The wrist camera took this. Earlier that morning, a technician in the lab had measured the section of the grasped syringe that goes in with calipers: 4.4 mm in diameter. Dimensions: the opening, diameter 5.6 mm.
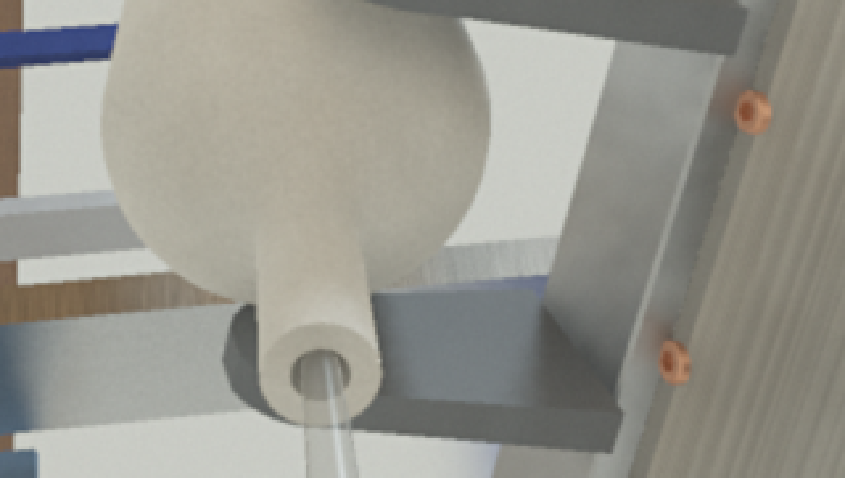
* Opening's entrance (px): (320, 375)
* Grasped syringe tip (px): (319, 365)
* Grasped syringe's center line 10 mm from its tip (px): (328, 440)
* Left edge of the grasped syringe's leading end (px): (300, 367)
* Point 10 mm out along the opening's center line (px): (328, 458)
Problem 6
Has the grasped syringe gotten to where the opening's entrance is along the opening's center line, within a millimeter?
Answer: Yes
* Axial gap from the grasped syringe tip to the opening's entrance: 0.07 cm
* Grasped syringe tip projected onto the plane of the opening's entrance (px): (319, 359)
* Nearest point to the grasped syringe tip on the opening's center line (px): (321, 380)
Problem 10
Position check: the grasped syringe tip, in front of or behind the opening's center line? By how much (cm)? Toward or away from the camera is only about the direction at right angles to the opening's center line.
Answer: In front, 0.16 cm
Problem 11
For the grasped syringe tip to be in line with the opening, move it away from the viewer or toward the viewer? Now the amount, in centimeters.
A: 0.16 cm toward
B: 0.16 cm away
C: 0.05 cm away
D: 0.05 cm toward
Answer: B
